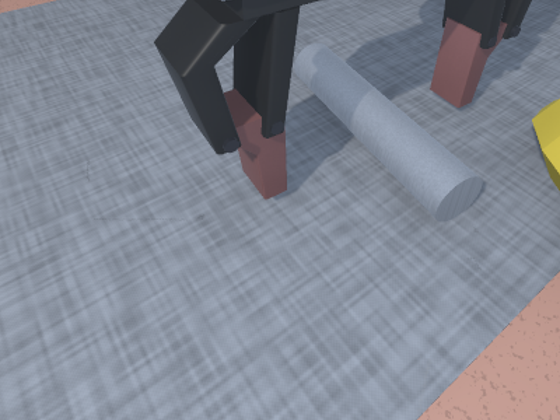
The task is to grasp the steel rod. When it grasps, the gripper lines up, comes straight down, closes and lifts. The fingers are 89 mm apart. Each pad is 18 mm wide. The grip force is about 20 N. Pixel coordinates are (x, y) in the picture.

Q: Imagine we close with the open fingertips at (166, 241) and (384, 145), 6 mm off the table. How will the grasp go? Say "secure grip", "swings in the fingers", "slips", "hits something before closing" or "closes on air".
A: hits something before closing
